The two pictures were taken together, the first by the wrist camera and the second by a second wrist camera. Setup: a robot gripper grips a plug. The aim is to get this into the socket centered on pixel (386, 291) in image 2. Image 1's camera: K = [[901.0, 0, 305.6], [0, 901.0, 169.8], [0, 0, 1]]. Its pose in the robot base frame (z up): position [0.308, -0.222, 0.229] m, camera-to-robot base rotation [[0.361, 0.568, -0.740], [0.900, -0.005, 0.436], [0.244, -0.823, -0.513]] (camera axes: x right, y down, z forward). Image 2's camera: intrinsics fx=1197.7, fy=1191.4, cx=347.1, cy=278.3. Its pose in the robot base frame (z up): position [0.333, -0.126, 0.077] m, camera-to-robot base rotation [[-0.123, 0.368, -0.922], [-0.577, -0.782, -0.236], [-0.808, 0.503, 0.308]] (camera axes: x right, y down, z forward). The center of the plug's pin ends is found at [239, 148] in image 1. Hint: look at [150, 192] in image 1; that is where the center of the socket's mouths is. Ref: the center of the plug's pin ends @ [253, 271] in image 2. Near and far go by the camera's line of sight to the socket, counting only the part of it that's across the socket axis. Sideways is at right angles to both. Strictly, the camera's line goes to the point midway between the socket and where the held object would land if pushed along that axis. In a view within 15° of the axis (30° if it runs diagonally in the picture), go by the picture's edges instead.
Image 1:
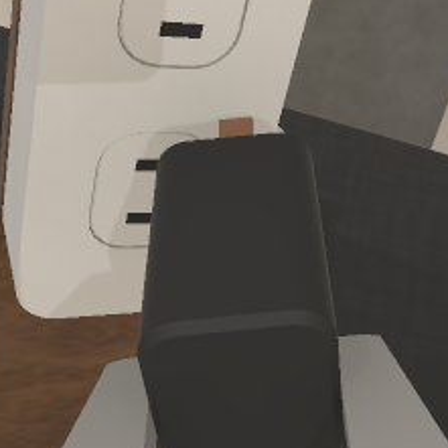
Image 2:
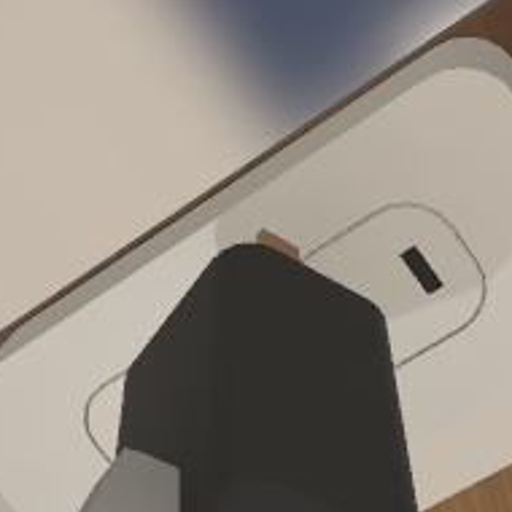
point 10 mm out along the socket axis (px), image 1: [162, 223]
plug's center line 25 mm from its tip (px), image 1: [241, 230]
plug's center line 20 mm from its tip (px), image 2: [254, 356]
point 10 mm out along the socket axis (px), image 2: [379, 318]
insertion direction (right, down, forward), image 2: [0.12, -0.37, 0.92]
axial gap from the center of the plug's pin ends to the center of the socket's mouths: 4 mm
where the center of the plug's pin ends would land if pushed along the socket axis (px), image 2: [259, 260]
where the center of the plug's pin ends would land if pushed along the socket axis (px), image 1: [232, 136]

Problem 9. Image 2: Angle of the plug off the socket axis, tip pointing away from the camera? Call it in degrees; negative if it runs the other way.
-8

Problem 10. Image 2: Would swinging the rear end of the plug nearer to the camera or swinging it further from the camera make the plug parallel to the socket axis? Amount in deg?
8° nearer

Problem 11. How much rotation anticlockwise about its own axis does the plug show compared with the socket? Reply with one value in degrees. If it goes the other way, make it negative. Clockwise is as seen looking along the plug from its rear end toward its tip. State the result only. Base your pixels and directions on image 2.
18

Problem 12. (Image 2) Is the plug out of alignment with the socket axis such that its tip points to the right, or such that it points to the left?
left

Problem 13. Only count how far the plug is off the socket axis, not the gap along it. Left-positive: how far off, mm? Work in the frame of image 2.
19 mm

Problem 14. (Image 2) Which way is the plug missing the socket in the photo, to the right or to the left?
It's missing it to the left.

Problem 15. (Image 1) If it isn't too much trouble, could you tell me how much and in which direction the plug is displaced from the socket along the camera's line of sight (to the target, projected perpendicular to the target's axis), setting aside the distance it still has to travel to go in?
4 mm toward the camera

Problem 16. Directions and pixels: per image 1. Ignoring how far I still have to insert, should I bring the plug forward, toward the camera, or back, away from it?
I should bring it back.

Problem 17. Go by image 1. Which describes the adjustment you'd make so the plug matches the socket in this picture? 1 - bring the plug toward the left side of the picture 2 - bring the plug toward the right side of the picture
1

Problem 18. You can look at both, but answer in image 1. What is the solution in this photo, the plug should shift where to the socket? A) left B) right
A

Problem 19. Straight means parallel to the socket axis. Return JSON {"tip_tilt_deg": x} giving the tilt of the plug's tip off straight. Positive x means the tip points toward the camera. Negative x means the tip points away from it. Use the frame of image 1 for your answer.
{"tip_tilt_deg": -8}
